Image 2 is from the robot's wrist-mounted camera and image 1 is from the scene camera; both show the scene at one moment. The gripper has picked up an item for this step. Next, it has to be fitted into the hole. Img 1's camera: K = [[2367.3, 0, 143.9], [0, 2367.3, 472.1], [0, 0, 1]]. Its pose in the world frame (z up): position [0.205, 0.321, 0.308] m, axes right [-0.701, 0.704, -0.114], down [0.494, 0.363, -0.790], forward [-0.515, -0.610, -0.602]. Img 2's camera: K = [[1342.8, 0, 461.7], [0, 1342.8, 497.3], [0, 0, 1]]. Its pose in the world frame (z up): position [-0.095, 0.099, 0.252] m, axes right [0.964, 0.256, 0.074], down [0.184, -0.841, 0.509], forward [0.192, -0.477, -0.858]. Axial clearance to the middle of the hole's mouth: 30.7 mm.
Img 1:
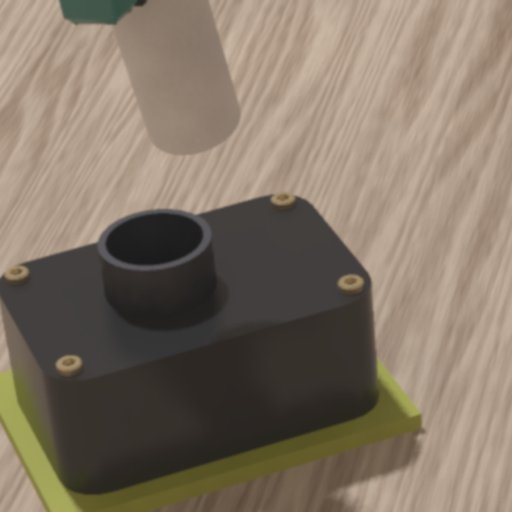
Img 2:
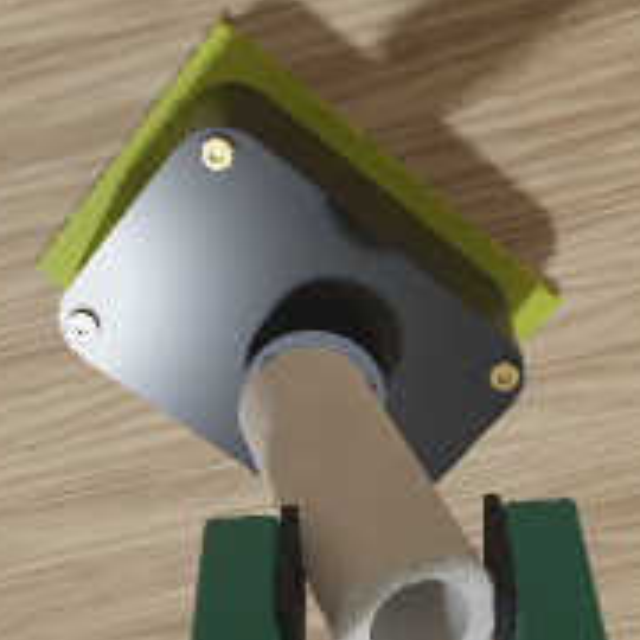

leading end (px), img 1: (194, 121)
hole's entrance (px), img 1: (154, 238)
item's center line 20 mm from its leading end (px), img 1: (170, 46)
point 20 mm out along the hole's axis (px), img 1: (143, 156)
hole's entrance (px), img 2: (313, 397)
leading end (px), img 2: (304, 408)
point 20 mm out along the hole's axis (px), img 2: (311, 453)
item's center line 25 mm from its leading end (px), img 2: (349, 492)
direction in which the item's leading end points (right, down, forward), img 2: [-0.33, -0.49, 0.81]
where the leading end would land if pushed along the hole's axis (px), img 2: (309, 324)
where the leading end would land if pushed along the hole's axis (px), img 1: (209, 250)
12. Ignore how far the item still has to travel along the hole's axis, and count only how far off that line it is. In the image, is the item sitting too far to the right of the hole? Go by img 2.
No
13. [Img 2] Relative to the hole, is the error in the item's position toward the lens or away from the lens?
Toward the lens
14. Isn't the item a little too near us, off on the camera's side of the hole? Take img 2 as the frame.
Yes
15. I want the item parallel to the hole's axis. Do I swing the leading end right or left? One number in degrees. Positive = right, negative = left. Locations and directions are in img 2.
14.9
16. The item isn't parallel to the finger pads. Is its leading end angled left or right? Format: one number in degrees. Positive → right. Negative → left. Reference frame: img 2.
-14.9
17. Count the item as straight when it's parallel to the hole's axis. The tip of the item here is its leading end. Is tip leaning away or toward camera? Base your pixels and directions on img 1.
away
